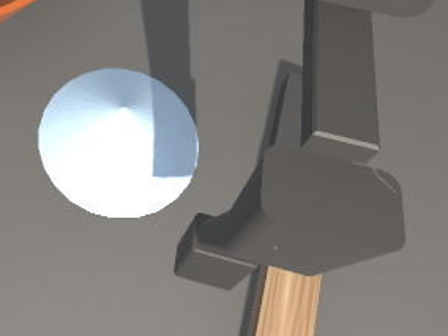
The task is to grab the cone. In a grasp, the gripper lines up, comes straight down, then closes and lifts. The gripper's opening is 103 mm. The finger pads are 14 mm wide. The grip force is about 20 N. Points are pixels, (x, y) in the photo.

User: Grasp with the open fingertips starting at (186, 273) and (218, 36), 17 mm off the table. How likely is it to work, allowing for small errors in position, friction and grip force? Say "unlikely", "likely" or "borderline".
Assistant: unlikely
